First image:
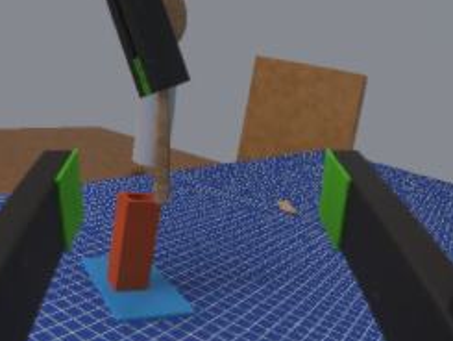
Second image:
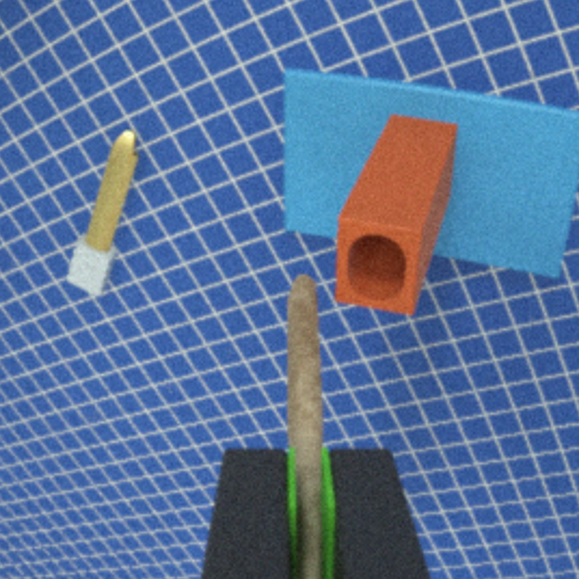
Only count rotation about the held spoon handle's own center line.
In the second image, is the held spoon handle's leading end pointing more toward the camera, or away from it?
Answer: away

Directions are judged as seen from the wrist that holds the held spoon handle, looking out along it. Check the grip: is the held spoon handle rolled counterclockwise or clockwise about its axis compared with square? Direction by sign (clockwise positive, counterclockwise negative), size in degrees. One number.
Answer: 14

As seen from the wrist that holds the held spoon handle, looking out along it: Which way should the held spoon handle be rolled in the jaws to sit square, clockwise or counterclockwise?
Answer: counterclockwise

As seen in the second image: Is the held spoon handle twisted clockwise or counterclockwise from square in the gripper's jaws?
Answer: clockwise

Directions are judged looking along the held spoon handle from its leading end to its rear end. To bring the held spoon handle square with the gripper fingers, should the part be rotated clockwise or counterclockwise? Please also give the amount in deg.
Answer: clockwise, 14°
